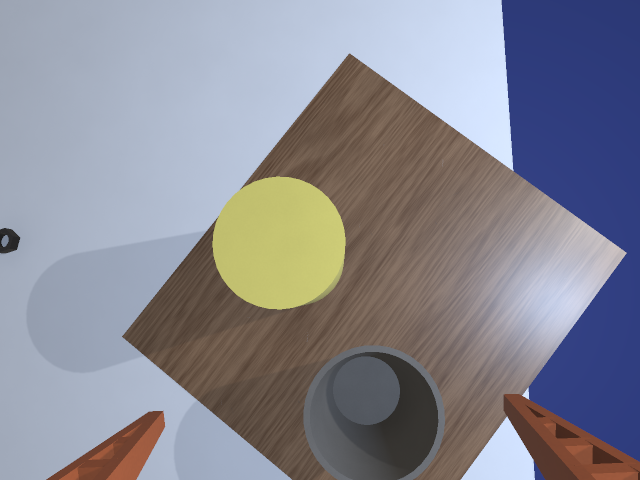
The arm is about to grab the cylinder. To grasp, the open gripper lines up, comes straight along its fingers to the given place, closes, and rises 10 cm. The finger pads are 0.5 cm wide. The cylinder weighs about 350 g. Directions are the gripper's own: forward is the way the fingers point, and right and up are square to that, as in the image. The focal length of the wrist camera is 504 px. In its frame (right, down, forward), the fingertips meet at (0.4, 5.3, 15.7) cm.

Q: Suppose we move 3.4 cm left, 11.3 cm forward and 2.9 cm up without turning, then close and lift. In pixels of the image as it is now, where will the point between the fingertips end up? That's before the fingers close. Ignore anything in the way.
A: (263, 258)

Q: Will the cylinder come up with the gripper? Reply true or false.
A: true

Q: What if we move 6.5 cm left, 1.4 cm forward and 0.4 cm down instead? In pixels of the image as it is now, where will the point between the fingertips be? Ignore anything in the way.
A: (144, 410)

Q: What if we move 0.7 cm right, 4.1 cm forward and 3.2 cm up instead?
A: (345, 280)
